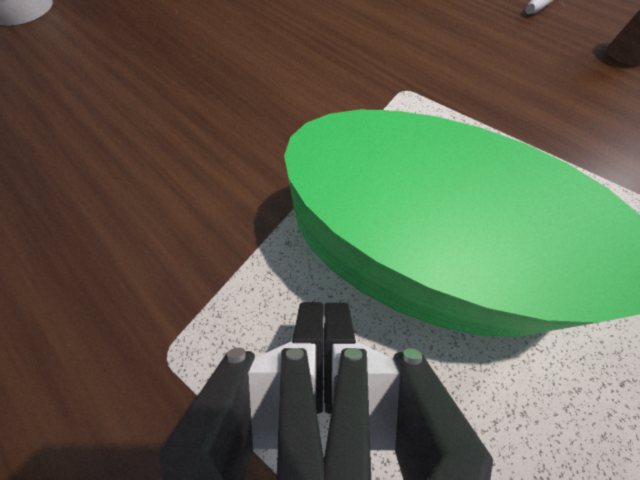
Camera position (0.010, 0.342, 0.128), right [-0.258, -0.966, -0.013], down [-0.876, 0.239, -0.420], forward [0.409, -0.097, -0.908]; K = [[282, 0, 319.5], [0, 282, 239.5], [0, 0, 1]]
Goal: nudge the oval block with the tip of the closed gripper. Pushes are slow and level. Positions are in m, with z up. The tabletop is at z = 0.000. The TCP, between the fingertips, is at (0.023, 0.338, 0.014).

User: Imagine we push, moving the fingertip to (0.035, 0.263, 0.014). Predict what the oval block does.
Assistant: It slides, and turns counterclockwise by about 30° (seen from above).

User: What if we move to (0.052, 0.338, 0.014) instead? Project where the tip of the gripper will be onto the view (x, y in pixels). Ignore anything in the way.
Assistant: (306, 264)

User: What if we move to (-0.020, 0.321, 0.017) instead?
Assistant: (409, 450)

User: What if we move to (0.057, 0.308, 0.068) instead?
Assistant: (399, 153)
